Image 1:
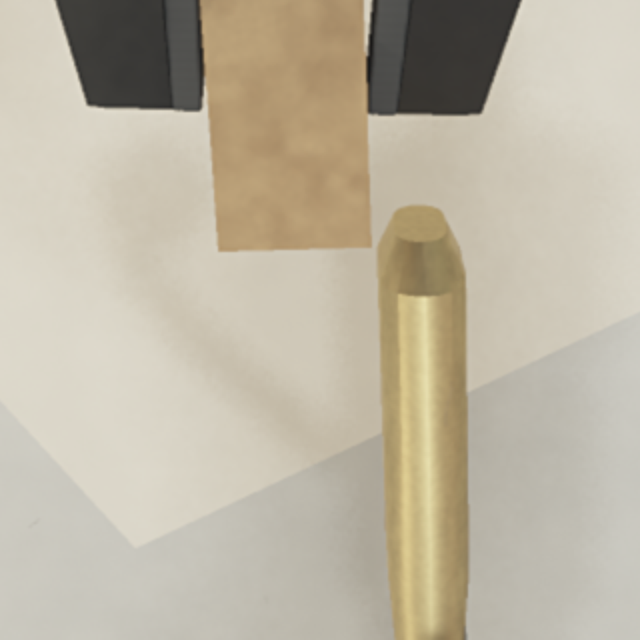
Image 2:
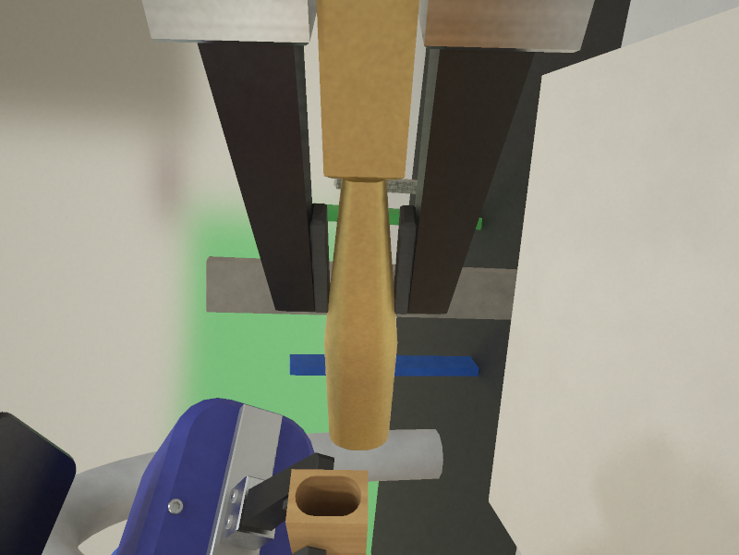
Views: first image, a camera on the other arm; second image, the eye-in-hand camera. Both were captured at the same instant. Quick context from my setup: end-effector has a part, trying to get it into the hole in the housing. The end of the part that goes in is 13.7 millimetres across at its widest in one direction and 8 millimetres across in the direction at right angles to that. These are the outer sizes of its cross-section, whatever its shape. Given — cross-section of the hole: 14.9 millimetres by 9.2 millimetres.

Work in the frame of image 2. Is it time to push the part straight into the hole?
No. Move the part 7.2 mm to the left and 10.4 mm toward the viewer. Then slide it straight in.
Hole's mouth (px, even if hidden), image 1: (298,204)
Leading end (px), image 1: (419,222)
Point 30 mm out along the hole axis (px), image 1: (313,501)
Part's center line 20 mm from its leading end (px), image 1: (423,411)
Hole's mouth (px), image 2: (328,495)
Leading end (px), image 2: (358,440)
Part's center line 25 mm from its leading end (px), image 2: (360,377)
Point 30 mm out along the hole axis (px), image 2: (323,425)
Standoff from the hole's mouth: 5.0 mm
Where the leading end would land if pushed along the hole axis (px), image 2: (358,451)
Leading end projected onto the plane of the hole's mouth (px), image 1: (418,171)
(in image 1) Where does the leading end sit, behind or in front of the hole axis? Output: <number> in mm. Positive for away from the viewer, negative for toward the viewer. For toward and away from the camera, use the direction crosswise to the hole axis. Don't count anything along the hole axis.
6.7
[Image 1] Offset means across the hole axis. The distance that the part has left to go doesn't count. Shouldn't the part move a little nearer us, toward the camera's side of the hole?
Yes
